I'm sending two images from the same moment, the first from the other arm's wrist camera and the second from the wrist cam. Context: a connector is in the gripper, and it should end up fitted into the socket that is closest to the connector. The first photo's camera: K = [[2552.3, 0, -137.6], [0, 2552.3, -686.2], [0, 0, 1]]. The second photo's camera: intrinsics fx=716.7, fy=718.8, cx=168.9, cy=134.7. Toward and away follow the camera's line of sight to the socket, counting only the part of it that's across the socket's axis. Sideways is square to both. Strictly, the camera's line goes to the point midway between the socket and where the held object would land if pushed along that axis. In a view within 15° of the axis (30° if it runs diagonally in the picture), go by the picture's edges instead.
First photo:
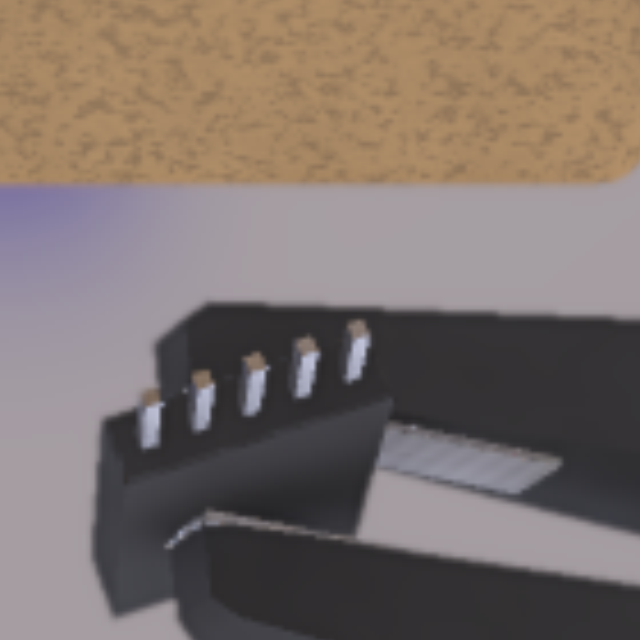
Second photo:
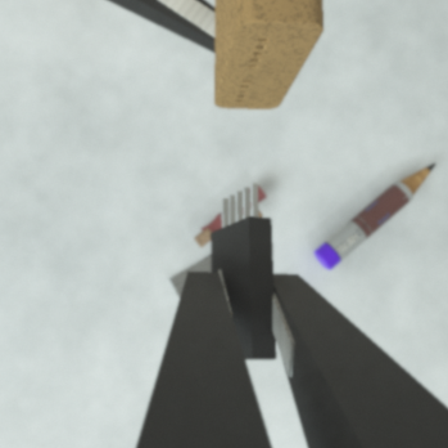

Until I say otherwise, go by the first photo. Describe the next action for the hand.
Roll the connector 17° counterclockwise, as seen from its tail end. Move the connector 0.0020 m right and 0.0045 m to the far side. Then push it straight in.
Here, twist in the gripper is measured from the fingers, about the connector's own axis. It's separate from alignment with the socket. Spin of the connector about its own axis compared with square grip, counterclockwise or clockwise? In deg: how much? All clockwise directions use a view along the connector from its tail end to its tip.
Clockwise, 17°
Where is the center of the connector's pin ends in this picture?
(255, 363)
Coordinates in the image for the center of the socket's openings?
(360, 89)
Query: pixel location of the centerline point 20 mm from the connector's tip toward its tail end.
(233, 487)
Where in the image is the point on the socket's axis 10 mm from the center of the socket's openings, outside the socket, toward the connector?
(338, 176)
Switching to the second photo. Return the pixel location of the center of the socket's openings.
(257, 54)
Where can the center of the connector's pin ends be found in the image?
(238, 191)
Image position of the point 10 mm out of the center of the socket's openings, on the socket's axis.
(258, 102)
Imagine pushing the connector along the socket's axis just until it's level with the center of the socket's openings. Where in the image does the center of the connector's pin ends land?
(238, 59)
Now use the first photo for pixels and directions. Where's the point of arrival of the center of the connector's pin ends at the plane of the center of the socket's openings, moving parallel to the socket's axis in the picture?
(307, 147)
